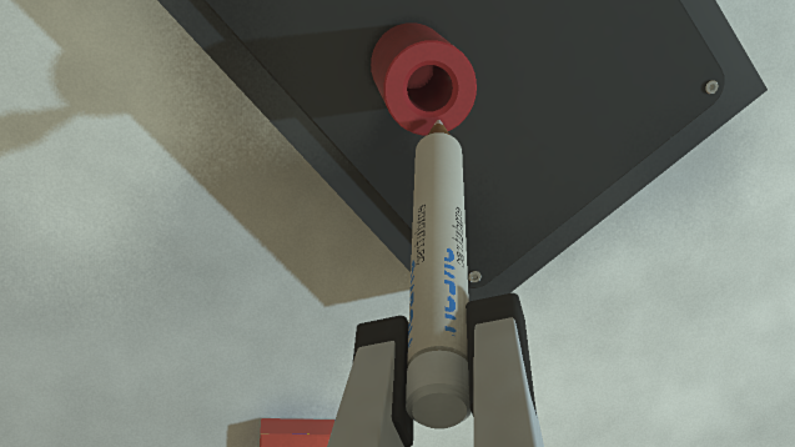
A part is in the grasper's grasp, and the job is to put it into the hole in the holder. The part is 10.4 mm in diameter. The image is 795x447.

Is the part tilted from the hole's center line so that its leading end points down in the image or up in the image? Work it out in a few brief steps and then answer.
Leading end at (438, 121)
50 mm back along its center line: (439, 253)
If it were straight, that would be at (482, 183)
The difference has a component of 72.6 px down in the image
At about 5.14 px/mm, that's 72.6 / 5.14 = 14.1 mm
Its rear end leans asin(14.1 / 50) = 16° that way, so its leading end points up in the image
=> up
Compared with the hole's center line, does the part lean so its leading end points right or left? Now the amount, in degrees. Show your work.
Leading end at (438, 121)
50 mm back along its center line: (439, 253)
If it were straight, that would be at (482, 183)
The difference has a component of 39.7 px left
At about 5.34 px/mm, that's 39.7 / 5.34 = 7.4 mm
Its rear end leans asin(7.4 / 50) = 9° that way, so its leading end points right
=> right, 9°
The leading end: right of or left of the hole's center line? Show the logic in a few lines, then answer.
Leading end at (438, 121), hole at (430, 89)
Gap along the axis ≈ 2.4 mm
Pushed straight in, it lands at (437, 119)
Its miss has a component of 6.4 px right
Scale that way ≈ 4.18 px/mm
Offset = 6.4 / 4.18 = 1.5 mm
=> right
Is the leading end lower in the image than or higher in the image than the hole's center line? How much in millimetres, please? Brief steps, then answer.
Leading end at (438, 121), hole at (430, 89)
Gap along the axis ≈ 2.4 mm
Pushed straight in, it lands at (437, 119)
Its miss has a component of 30.3 px down in the image
Scale that way ≈ 4.25 px/mm
Offset = 30.3 / 4.25 = 7.1 mm
=> lower, 7.1 mm
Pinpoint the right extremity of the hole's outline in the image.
(453, 88)
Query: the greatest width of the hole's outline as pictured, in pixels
47 px
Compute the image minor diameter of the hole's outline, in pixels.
45 px
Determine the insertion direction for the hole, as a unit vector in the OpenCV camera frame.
[-0.15, -0.41, 0.90]
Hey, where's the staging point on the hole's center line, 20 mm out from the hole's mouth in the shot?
(444, 107)
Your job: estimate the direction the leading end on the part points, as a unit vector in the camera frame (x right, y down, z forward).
[0.00, -0.65, 0.76]
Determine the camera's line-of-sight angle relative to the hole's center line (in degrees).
13°
